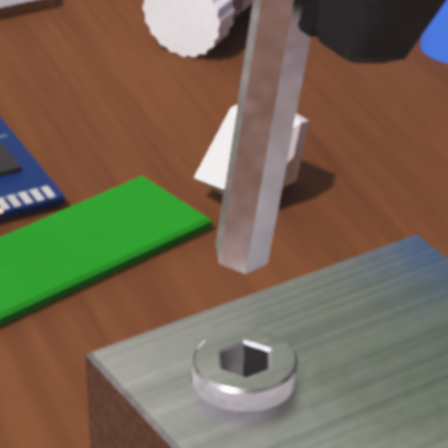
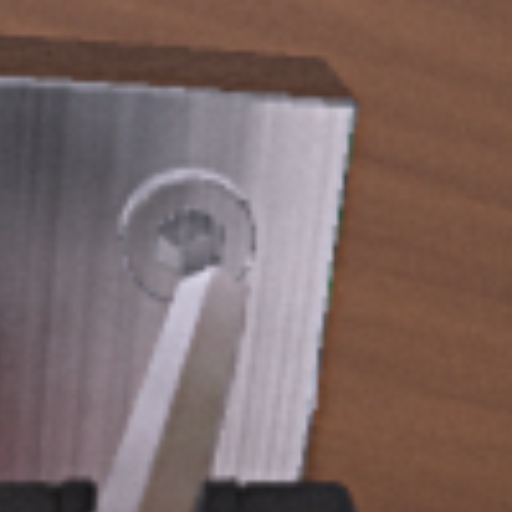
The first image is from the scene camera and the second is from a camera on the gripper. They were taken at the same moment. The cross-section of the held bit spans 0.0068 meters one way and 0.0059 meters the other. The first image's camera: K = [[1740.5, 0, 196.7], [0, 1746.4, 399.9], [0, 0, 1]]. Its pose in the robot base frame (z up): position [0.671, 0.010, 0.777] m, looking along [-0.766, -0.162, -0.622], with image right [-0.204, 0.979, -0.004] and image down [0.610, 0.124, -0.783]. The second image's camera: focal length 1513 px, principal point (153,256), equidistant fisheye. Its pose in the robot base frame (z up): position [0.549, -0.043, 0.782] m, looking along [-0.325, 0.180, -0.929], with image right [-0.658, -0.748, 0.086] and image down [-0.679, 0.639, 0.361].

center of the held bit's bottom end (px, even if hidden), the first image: (241,255)
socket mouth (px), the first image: (245,358)
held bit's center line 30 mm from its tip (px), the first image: (275,57)
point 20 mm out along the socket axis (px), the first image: (247,222)
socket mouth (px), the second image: (189,243)
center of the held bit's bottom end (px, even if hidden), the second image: (213,300)
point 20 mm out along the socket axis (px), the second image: (214,327)
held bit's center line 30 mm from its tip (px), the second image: (168,452)
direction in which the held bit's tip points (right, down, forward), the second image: [0.14, -0.32, 0.94]
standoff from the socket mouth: 15.3 mm
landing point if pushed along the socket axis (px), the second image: (194,238)
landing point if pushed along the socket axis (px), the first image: (239,358)
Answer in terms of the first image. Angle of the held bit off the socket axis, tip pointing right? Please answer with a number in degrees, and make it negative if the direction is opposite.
-6
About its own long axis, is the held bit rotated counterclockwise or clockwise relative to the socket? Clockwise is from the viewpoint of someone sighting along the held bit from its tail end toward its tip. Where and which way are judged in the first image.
counterclockwise
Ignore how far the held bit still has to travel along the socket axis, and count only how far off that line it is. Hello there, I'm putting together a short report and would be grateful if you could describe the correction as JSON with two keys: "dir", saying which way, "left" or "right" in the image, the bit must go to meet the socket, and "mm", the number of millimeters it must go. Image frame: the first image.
{"dir": "right", "mm": 0.7}
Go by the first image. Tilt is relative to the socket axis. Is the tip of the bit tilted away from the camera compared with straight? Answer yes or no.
yes
